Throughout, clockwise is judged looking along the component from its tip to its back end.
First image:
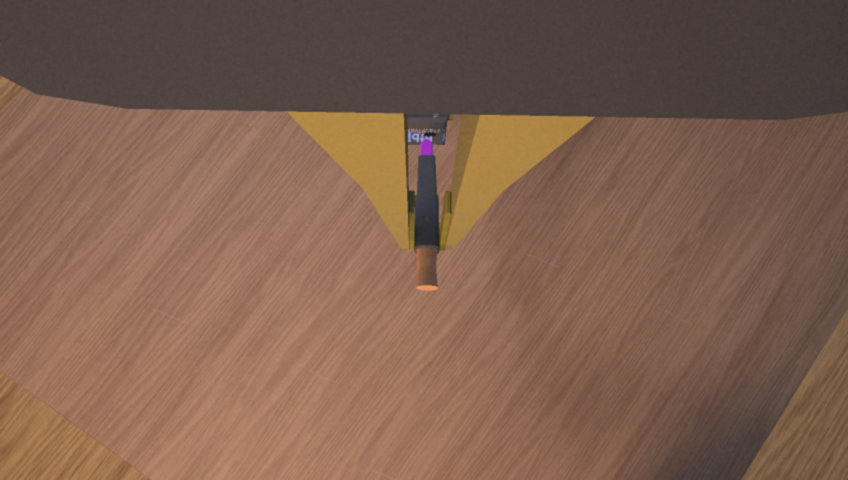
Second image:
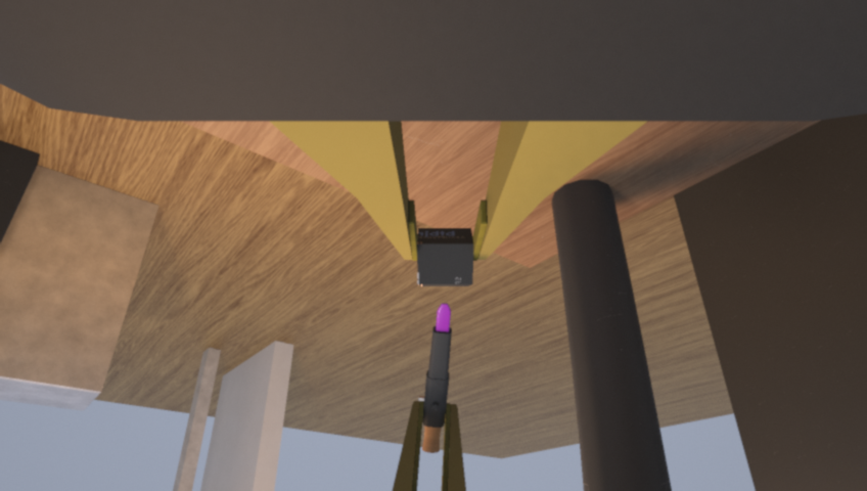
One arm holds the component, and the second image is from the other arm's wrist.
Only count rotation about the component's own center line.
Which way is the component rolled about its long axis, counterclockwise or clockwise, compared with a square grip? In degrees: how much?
0.0 degrees
